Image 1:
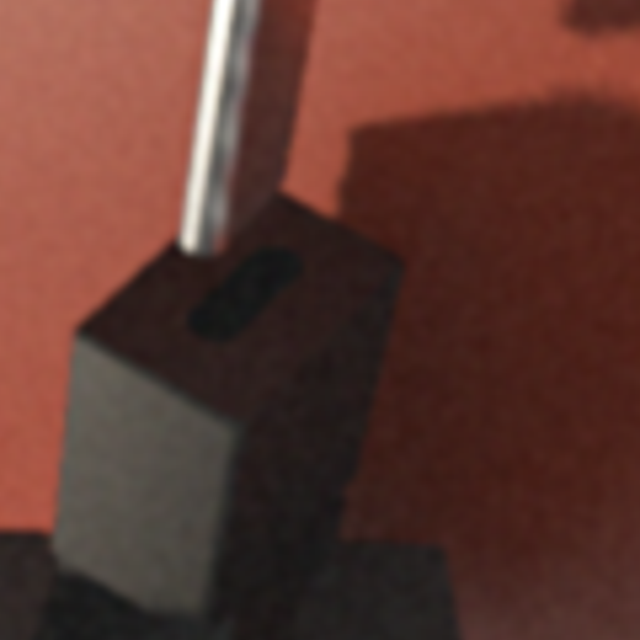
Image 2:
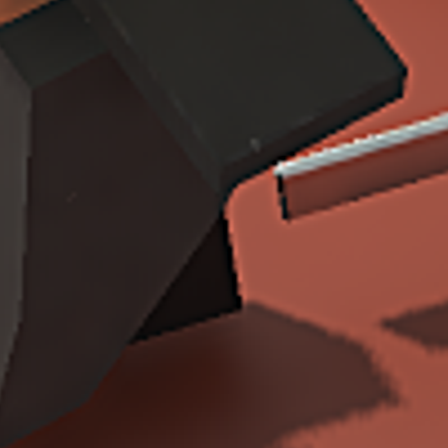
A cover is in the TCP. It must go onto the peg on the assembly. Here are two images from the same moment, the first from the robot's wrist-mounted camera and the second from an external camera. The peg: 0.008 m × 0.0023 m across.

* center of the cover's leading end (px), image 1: (246, 292)
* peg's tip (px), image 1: (233, 213)
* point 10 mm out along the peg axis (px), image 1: (211, 351)
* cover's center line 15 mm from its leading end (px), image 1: (214, 477)
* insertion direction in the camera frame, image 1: [0.22, -0.65, -0.73]
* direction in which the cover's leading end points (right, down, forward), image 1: [0.22, -0.65, -0.73]
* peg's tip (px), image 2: (278, 194)
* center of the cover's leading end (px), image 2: (220, 231)
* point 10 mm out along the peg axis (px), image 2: (196, 219)
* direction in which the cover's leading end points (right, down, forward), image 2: [0.92, -0.31, 0.22]
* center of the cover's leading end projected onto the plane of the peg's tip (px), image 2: (281, 212)
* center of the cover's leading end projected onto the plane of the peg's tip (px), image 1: (263, 187)

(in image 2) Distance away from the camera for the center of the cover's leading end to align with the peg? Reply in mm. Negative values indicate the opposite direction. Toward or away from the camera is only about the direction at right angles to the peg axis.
-1.5

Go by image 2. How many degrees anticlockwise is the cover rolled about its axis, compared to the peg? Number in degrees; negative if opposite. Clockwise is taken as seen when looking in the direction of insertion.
4

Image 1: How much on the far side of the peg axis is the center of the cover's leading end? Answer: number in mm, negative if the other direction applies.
2.2

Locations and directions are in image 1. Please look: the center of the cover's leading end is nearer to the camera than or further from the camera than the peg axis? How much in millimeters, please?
2.2 mm further
